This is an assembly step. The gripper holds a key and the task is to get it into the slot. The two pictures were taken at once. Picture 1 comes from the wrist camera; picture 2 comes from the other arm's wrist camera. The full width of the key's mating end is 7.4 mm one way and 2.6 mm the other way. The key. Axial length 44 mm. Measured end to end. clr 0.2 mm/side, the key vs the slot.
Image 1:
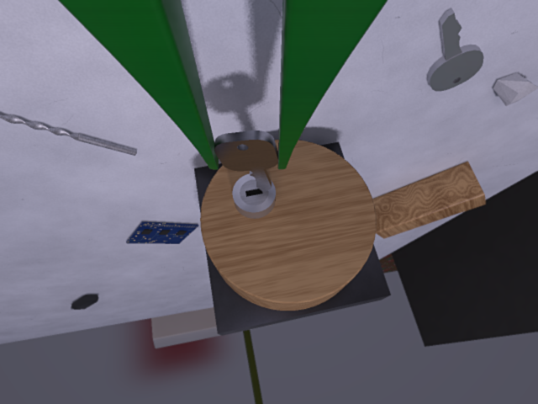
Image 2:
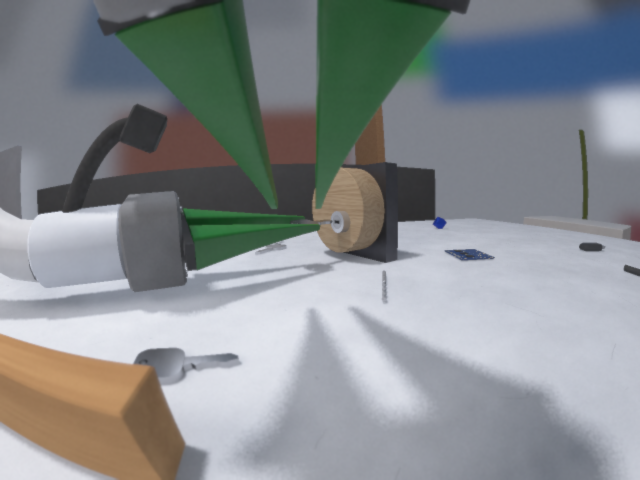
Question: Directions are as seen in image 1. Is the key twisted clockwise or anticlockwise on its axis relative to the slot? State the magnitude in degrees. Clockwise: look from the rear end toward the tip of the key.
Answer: clockwise, 12°
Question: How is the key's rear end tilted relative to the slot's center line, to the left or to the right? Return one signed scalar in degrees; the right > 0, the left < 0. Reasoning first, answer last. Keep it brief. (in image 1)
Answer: Tip at (264, 188)
30 mm back along its center line: (249, 156)
If it were straight, that would be at (263, 153)
The difference has a component of 14.5 px to the left
At about 2.63 px/mm, that's 14.5 / 2.63 = 5.5 mm
Its rear end leans asin(5.5 / 30) = 11° that way, so its tip points to the right
So: -11
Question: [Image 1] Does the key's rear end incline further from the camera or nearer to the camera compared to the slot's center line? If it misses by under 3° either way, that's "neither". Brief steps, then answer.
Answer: Tip at (264, 188)
30 mm back along its center line: (249, 156)
If it were straight, that would be at (263, 153)
The difference has a component of 0.7 px nearer to the camera
At about 2.27 px/mm, that's 0.7 / 2.27 = 0.3 mm
Its rear end leans asin(0.3 / 30) = 1° that way, so its tip points further from the camera
So: neither
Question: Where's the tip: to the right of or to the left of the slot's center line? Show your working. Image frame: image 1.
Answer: Tip at (264, 188), slot at (254, 192)
Gap along the axis ≈ 2.6 mm
Pushed straight in, it lands at (265, 191)
Its miss has a component of 11.0 px to the right
Scale that way ≈ 2.15 px/mm
Offset = 11.0 / 2.15 = 5.1 mm
So: right
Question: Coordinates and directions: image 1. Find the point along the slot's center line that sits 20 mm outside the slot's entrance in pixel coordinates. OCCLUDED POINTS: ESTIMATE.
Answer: (251, 171)
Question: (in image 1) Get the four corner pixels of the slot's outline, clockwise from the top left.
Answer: (245, 191), (261, 187), (262, 193), (246, 196)
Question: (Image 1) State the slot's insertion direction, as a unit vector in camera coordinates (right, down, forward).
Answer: [0.00, 0.40, 0.92]
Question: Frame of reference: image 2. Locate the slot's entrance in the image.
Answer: (336, 222)
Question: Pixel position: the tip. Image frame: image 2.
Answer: (331, 221)
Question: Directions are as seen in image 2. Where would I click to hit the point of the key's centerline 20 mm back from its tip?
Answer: (315, 223)
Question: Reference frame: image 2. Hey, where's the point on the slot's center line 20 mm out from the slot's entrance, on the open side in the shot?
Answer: (318, 223)
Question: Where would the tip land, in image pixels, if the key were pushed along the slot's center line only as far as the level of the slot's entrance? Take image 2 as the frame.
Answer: (333, 221)
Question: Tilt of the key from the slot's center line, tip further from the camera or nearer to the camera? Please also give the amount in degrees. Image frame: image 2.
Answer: further, 10°
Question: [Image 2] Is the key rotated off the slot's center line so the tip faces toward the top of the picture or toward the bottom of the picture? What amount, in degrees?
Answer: up, 2°
